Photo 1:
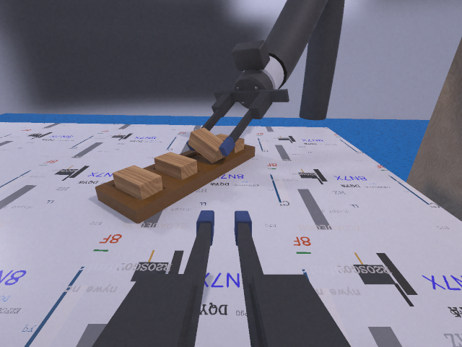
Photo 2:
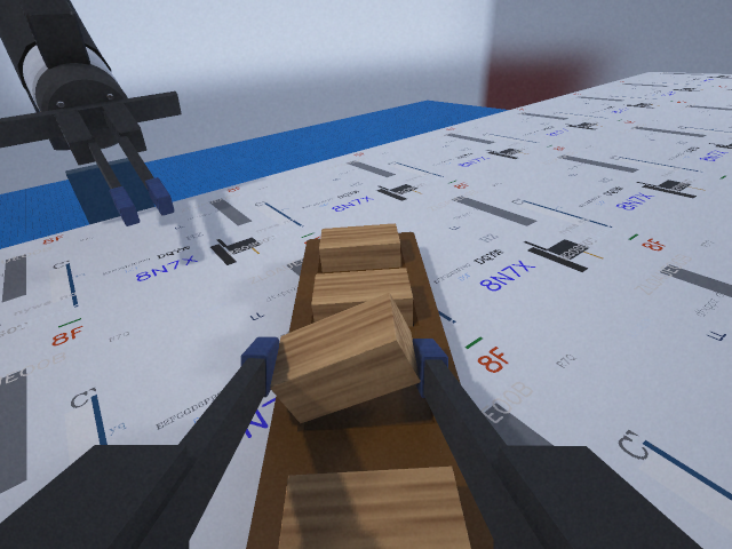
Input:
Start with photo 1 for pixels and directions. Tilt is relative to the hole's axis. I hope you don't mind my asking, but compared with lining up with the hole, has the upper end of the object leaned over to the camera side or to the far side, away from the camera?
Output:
Camera side
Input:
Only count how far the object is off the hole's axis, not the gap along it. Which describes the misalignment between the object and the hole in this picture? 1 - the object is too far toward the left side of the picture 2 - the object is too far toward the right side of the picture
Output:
2
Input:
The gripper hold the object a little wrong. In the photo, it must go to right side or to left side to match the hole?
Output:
Left side
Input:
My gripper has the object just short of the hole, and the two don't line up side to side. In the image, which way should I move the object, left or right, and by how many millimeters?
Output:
Left, 2 mm
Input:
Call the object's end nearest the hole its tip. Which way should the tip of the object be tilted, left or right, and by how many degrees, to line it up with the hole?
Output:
Right, 16 degrees
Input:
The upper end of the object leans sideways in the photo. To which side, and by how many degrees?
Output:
Right, 16°
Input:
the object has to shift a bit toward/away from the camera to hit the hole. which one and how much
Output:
away, 2 mm
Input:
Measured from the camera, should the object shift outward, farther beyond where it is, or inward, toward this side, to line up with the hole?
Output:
Outward
